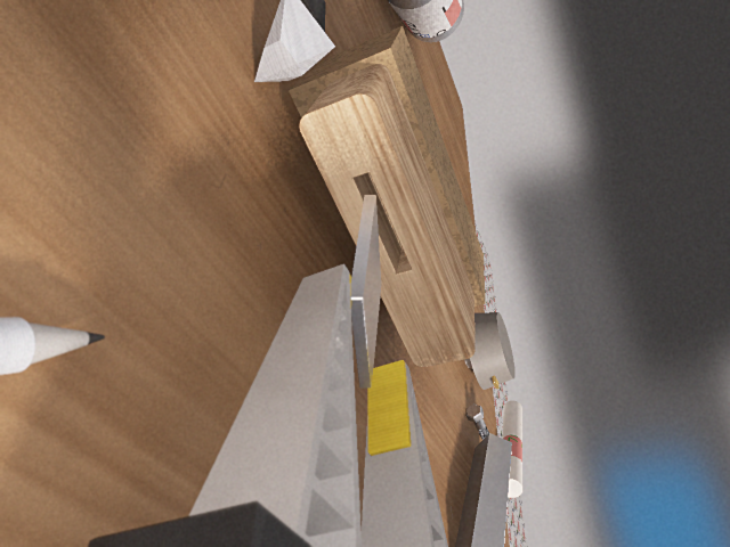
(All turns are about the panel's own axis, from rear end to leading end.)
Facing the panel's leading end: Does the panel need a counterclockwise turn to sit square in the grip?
no

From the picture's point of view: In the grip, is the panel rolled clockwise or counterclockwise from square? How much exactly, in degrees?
clockwise, 21°

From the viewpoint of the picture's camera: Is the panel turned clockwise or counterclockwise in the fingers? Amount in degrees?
clockwise, 21°
